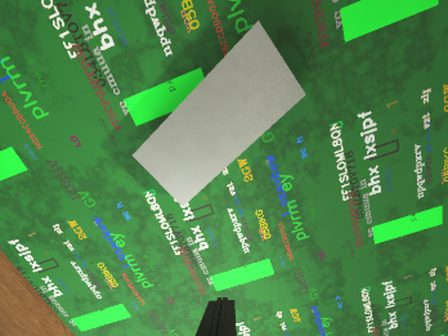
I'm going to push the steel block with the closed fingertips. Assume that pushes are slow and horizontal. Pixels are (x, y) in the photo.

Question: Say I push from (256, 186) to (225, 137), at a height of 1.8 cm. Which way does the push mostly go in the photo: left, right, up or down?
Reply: up

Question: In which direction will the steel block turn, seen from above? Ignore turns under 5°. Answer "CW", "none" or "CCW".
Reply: none
